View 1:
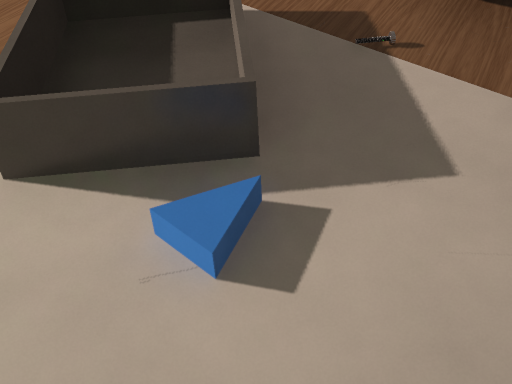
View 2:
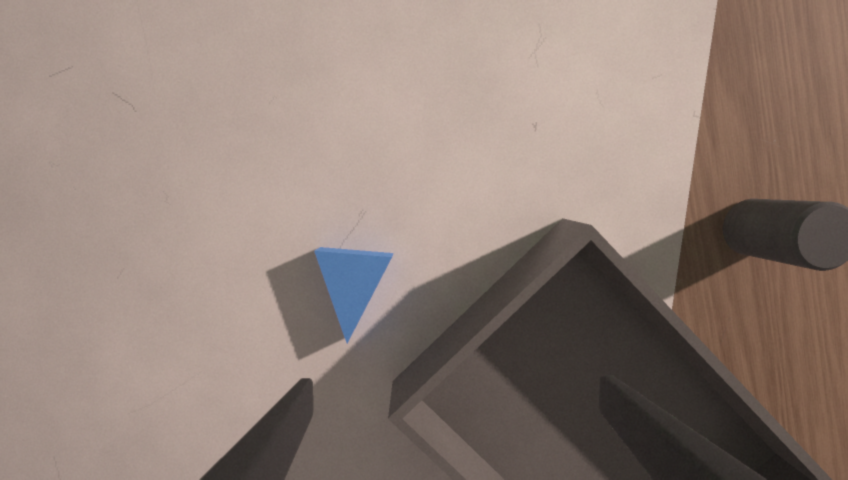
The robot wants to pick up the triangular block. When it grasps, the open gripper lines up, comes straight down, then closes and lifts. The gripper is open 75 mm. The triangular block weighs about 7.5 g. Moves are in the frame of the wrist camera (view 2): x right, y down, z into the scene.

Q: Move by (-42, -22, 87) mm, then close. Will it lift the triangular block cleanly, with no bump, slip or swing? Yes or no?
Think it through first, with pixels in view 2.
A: Open fingertips: (265, 281) and (434, 280)
Their height above the table: 4 mm
Way in: clear.
The fingers overlap it by 8 mm from their tips.
Width at the pads: 25 mm
Once gripped, the pads press on it about 25° from head-on.
Weight: about 7.5 g
Center of mass: (353, 281), 1 mm horizontally from the middle of where it's gripped
The pads can hold that.
Answer: Yes
